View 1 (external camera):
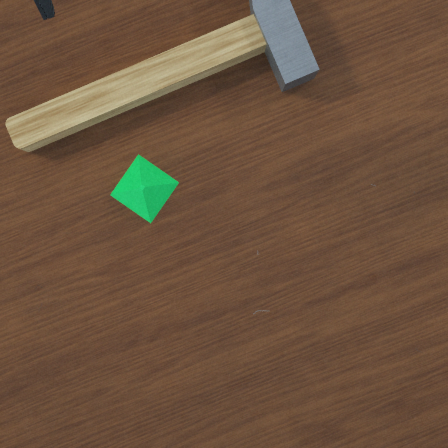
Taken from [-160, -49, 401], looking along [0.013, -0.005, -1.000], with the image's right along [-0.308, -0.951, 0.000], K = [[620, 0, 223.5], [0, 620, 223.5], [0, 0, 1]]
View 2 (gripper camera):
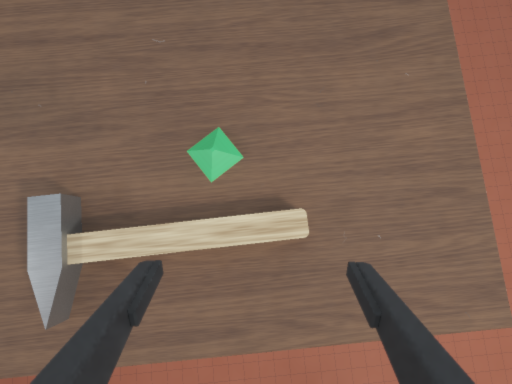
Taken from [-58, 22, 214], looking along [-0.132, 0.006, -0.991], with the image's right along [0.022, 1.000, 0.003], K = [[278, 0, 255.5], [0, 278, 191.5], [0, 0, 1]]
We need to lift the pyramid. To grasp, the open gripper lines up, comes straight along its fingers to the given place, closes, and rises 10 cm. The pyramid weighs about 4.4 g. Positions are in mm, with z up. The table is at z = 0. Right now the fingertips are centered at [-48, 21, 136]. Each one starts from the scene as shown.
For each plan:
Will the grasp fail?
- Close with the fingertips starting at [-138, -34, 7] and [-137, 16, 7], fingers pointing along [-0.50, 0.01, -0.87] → Yes.
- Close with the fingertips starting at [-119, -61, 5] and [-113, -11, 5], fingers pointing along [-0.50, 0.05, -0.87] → Yes.
